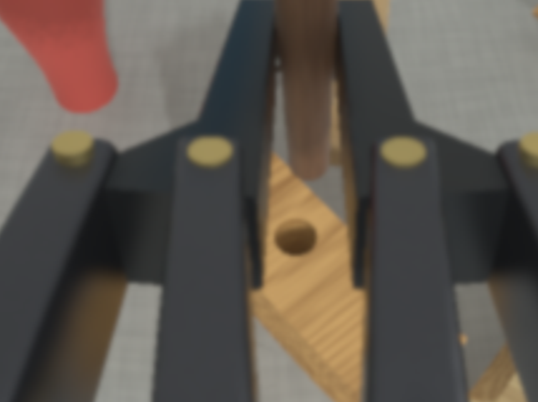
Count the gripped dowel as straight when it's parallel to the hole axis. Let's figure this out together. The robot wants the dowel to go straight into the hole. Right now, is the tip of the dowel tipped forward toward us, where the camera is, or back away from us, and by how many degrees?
Back away from us, 10 degrees.
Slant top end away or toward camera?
away
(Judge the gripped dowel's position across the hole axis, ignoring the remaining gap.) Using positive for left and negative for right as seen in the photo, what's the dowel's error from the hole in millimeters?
-5.0 mm
